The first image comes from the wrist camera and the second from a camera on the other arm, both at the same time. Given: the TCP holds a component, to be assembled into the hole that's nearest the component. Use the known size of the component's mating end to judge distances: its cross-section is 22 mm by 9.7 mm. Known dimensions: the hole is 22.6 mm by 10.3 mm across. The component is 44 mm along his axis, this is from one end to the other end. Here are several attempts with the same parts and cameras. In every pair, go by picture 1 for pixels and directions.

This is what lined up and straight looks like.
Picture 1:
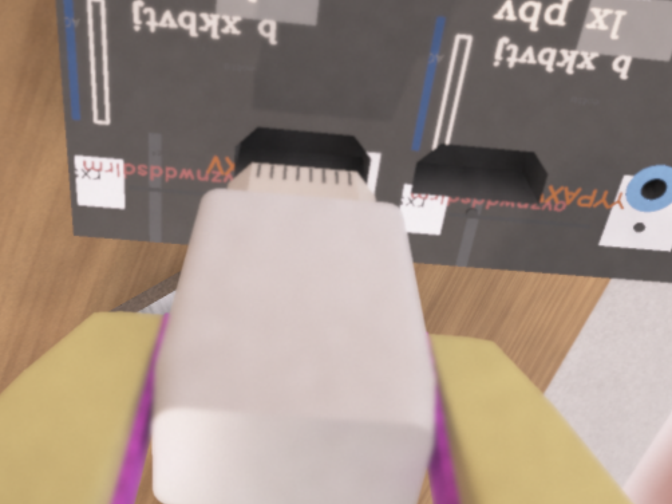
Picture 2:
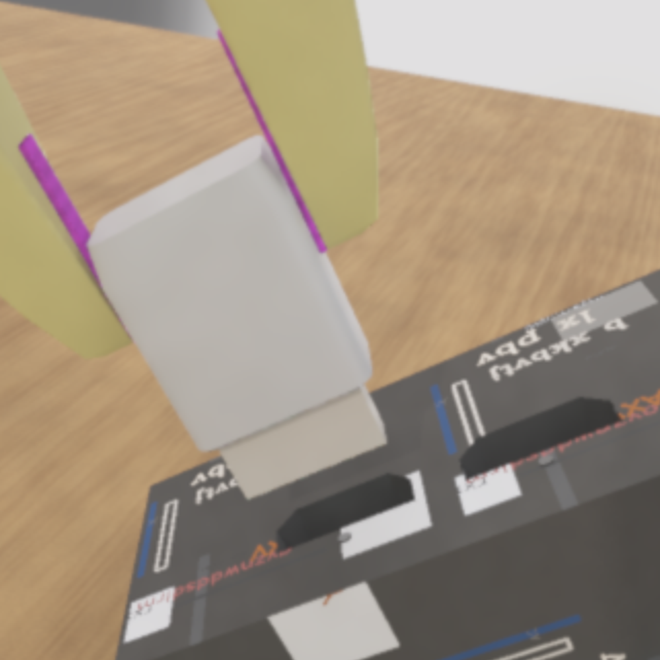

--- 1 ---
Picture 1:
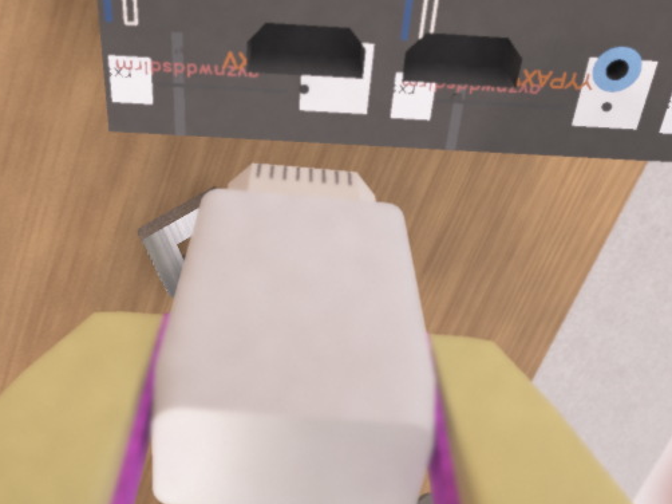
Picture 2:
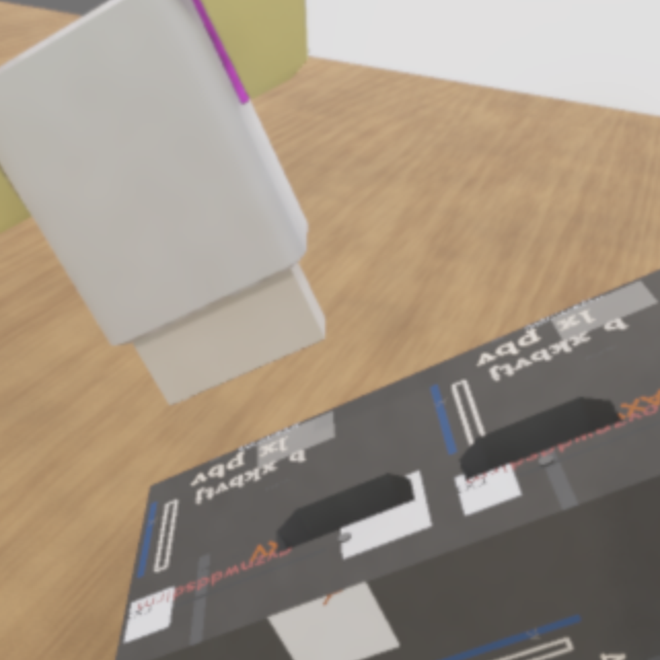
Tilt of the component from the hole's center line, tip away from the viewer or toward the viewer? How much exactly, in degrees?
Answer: 0.0°
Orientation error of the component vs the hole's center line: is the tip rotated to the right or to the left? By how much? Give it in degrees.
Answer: 0.0°

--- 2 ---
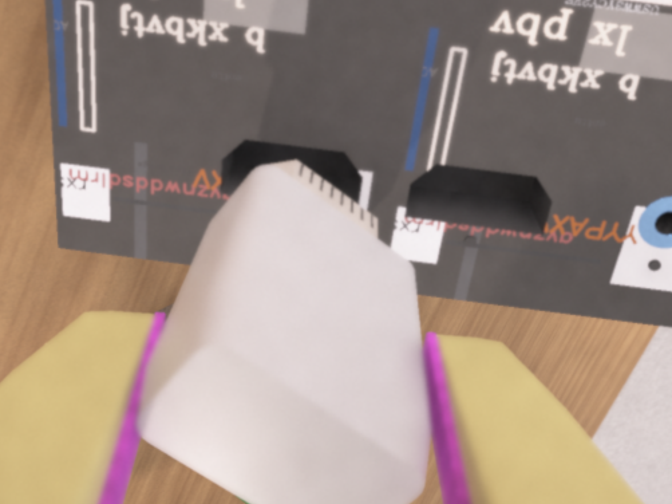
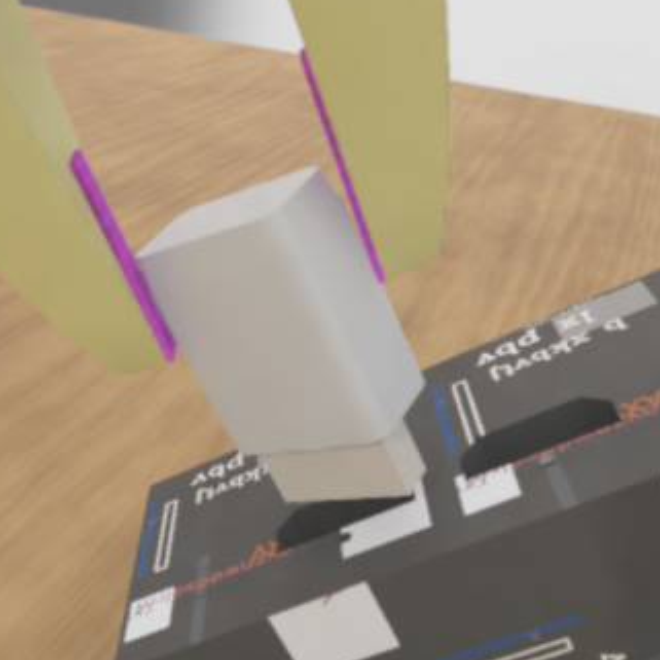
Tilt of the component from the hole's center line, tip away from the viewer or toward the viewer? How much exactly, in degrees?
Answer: Away, 1.3°
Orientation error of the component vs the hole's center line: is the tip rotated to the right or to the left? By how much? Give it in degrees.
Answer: Right, 0.4°

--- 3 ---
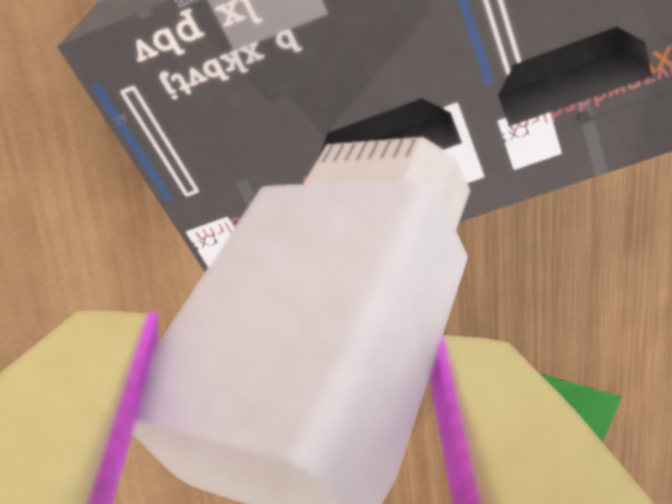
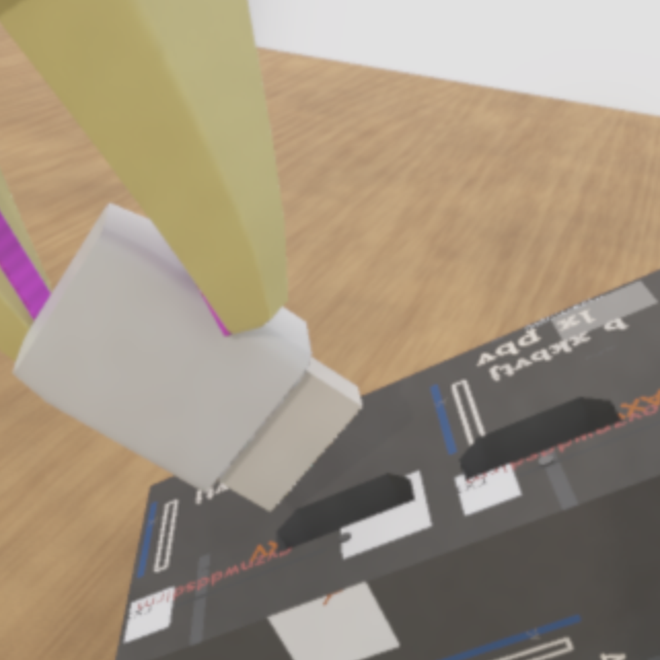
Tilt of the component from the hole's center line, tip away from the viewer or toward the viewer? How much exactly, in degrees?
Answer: Toward, 9.5°
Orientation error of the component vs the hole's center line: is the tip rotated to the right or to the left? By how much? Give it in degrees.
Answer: Right, 26.7°
